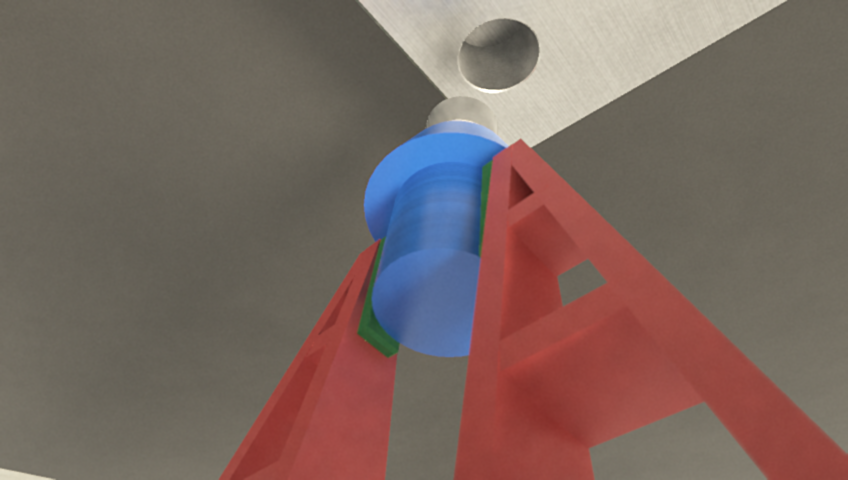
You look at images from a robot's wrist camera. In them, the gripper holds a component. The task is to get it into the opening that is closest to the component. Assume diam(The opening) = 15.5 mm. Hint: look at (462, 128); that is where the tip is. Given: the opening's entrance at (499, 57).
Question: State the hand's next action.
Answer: Tilt the component's tail end 6° right and 15° away from the camera, pivoting on its tip. Shift the component 10 mm right and 6 mm towards the camera. Then guide it straight in.
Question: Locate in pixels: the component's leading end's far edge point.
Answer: (468, 158)
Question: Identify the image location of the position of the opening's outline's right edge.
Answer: (539, 47)
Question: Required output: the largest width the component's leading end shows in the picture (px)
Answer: 69 px
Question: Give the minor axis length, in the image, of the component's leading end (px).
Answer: 62 px
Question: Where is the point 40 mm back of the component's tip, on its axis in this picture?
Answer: (448, 259)
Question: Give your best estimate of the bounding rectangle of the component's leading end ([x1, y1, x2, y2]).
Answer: [428, 96, 496, 159]
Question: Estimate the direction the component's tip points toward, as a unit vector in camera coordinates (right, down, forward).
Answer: [0.09, -0.59, 0.80]
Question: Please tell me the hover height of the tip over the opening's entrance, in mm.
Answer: 11 mm
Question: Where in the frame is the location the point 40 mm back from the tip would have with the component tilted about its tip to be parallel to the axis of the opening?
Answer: (490, 303)
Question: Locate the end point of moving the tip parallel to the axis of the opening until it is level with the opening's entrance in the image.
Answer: (456, 93)
